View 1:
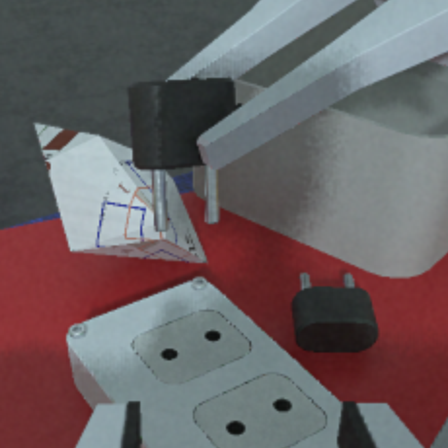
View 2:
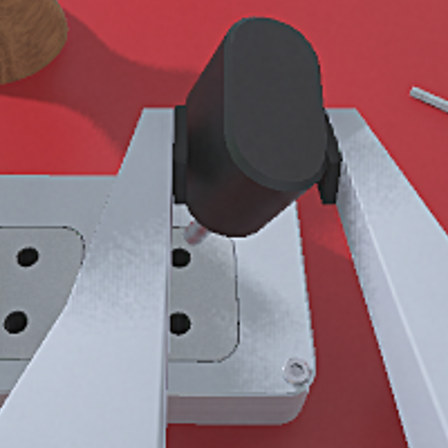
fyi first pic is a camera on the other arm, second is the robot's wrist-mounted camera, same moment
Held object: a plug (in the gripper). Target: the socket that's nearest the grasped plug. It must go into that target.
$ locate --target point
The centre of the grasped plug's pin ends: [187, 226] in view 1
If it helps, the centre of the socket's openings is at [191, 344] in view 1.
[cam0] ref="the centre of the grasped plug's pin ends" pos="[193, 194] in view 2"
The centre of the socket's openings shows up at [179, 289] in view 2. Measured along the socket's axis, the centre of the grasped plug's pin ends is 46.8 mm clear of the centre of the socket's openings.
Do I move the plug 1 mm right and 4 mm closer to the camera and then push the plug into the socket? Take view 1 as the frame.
Not yet. Tilt the plug's tail end 21° closer to the camera, pivoting on its leading end. Then make that move, and guide it straight in.
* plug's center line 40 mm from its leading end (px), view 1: [181, 86]
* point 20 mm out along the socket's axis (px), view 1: [191, 301]
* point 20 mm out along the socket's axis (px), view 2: [178, 252]
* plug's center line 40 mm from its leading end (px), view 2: [274, 98]
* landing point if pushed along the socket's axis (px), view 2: [192, 292]
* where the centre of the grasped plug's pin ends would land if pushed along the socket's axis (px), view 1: [188, 338]
